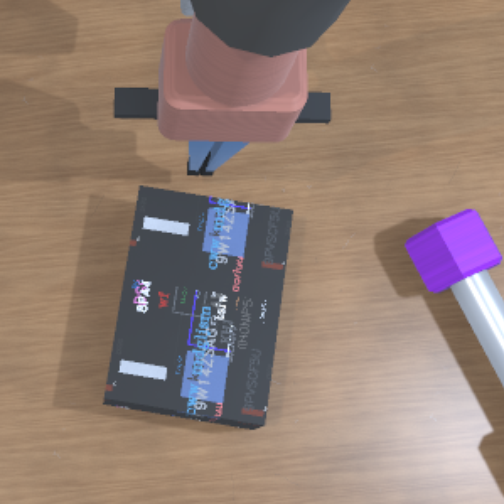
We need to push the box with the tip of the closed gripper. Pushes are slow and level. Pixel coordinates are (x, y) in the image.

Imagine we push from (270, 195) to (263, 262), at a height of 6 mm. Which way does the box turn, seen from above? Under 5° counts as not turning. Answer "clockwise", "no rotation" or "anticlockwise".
clockwise
